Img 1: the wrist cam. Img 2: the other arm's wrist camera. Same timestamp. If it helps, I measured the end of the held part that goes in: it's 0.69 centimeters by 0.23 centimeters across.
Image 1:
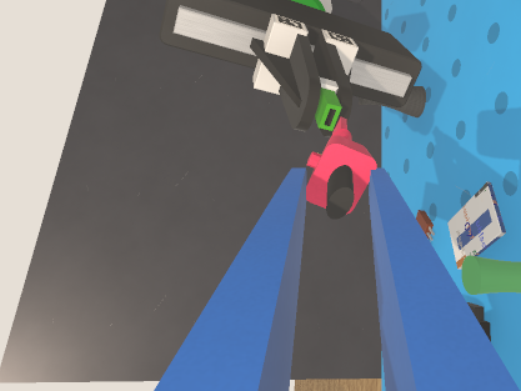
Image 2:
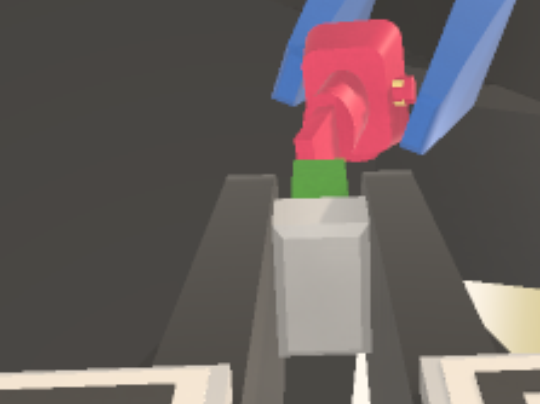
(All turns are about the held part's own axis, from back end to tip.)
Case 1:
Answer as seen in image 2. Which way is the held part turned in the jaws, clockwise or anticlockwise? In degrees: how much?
Anticlockwise, 25°
